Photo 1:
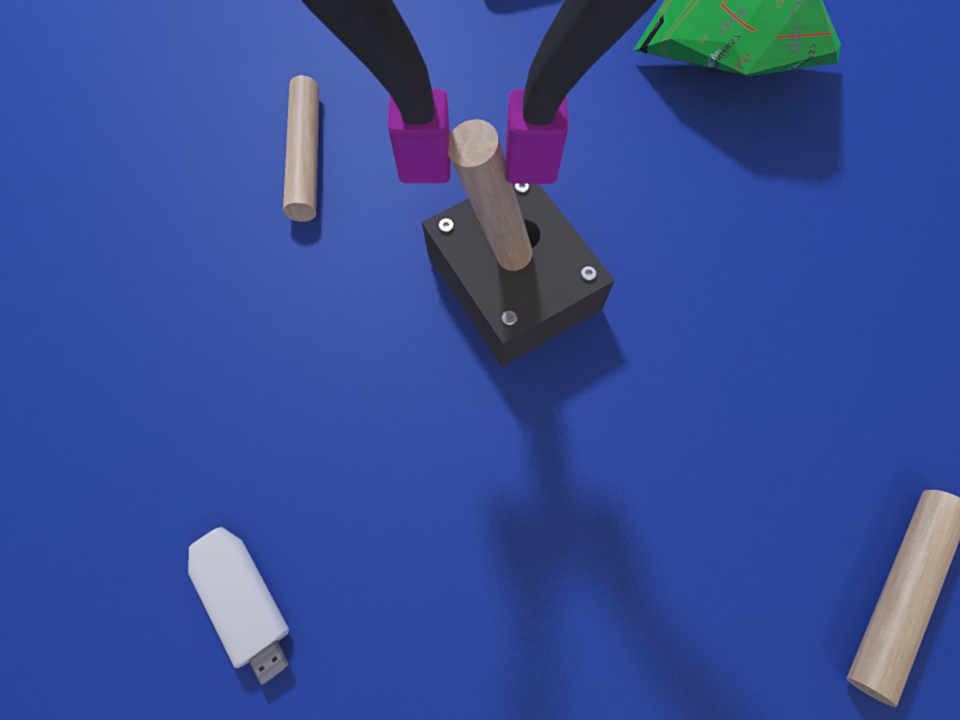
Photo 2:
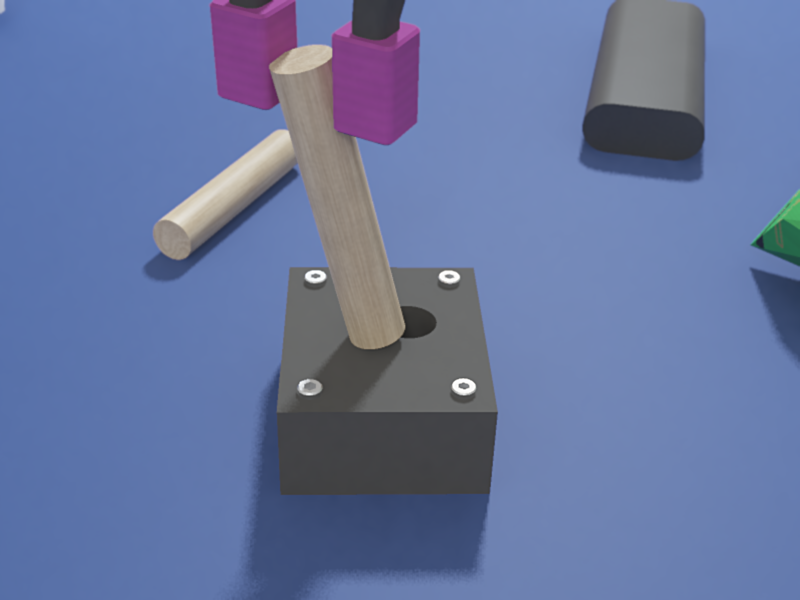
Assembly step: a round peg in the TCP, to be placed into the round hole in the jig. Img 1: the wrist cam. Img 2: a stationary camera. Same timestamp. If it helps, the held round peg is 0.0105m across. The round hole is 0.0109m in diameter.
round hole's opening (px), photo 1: (522, 234)
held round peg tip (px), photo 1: (514, 253)
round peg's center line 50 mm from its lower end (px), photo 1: (477, 157)
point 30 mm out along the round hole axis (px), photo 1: (528, 166)
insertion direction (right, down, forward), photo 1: [0.02, 0.35, 0.93]
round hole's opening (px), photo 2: (408, 321)
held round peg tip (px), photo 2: (377, 331)
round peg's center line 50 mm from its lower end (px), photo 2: (309, 87)
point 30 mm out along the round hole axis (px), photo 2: (413, 182)
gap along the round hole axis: 1.3 mm
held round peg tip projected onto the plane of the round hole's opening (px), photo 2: (377, 337)
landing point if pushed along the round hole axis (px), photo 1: (514, 256)
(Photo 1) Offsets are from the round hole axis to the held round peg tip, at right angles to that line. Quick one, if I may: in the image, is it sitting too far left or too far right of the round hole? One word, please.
left
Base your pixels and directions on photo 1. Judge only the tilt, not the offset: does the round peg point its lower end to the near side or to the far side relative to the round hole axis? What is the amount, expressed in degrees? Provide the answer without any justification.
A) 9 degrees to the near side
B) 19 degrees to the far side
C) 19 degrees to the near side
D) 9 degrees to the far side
D
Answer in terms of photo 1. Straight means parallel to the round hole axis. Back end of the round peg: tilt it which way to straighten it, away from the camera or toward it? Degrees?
Away from the camera, 9°
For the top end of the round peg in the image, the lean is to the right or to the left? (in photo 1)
left
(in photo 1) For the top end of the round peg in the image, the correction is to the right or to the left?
right
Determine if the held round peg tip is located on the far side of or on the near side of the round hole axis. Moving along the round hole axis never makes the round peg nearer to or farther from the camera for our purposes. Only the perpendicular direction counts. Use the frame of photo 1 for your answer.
near side
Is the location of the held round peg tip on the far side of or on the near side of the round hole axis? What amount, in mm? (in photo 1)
near side, 7.6 mm
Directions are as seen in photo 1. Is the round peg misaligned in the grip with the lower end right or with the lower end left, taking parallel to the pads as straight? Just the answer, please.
right
